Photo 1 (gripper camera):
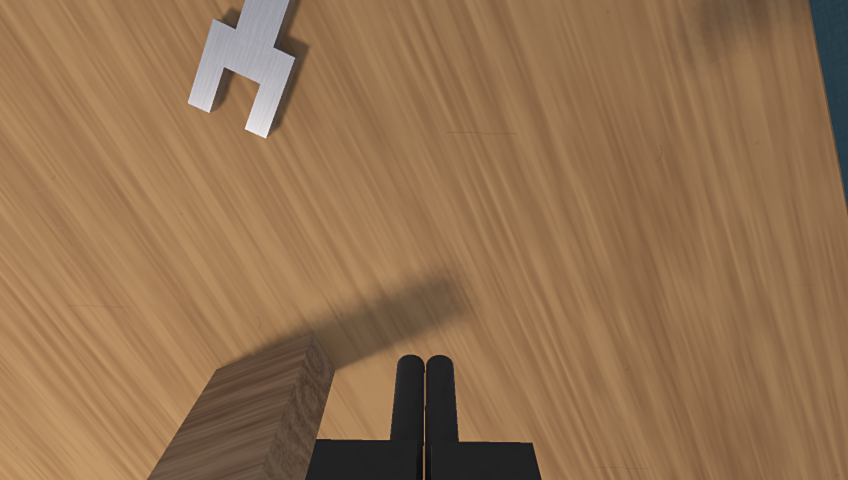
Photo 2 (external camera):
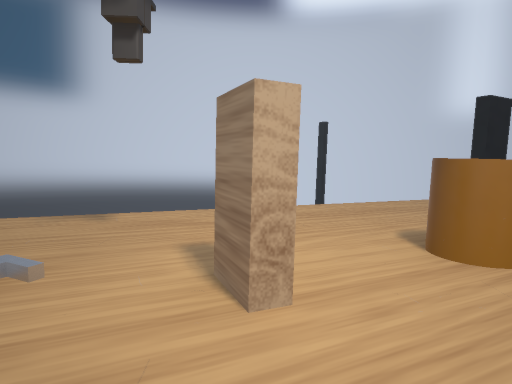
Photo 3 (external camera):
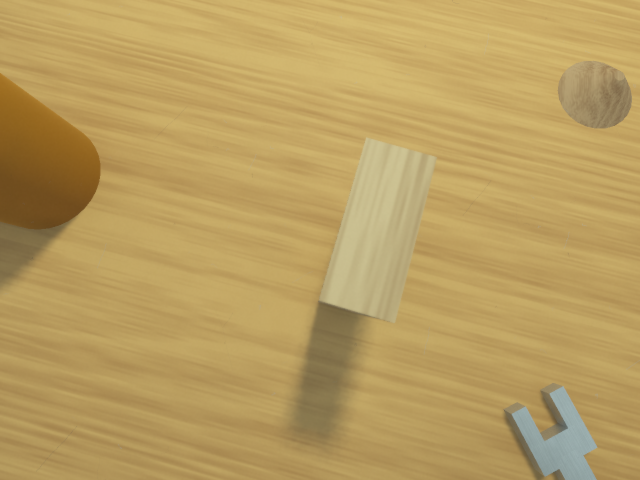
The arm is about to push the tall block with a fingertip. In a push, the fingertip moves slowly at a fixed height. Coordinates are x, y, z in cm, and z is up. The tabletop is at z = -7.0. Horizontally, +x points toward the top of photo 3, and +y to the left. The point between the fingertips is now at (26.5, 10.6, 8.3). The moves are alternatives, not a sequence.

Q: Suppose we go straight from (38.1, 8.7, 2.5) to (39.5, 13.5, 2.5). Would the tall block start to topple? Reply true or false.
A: true

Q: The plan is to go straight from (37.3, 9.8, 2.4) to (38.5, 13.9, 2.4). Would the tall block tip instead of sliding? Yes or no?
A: Yes
